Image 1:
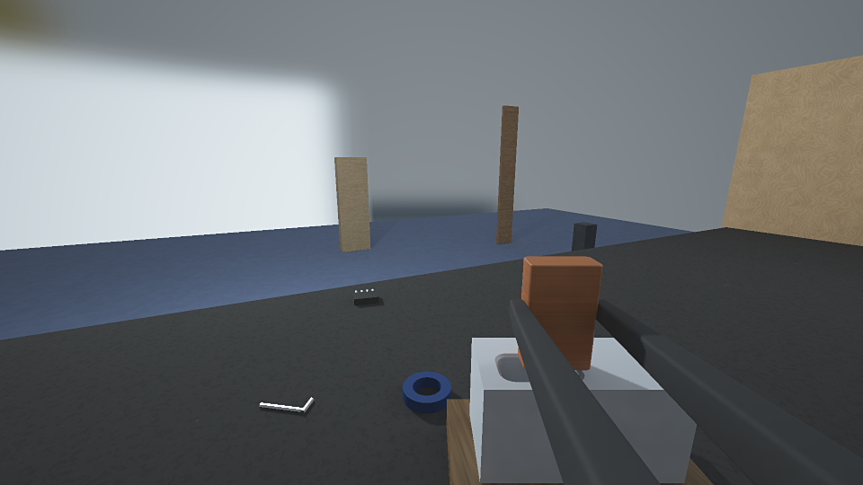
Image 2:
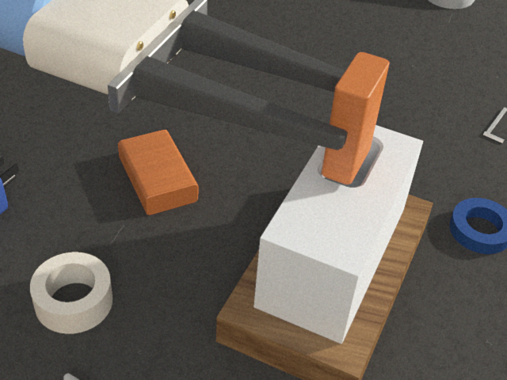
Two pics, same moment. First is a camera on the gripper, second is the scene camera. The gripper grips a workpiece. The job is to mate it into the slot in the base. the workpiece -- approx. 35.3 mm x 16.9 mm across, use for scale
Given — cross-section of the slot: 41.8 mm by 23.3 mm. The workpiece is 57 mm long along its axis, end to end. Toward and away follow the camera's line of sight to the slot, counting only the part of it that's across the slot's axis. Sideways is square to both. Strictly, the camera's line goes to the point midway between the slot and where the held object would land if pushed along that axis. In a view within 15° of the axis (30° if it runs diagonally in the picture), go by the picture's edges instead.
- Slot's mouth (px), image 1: (537, 366)
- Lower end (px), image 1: (552, 361)
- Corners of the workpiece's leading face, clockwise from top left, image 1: (517, 353), (578, 353), (591, 370), (524, 370)
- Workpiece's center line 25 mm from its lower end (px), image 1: (556, 319)
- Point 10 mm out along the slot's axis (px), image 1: (539, 350)
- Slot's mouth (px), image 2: (351, 157)
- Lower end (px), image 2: (346, 160)
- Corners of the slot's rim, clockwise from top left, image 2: (344, 128), (383, 141), (358, 188), (317, 173)
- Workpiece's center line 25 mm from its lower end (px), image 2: (353, 124)
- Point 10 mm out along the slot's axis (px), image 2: (353, 143)
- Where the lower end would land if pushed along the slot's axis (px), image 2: (345, 165)
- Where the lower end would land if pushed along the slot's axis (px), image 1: (552, 367)
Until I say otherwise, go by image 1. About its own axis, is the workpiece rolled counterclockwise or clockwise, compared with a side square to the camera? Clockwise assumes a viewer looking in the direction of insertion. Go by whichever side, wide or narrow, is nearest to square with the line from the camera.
Counterclockwise
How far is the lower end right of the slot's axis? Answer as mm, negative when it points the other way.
7.3
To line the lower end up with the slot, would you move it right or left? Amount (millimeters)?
7.3 mm left
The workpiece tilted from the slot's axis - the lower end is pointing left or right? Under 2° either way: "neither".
neither
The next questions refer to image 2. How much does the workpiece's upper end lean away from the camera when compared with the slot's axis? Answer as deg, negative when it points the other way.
0
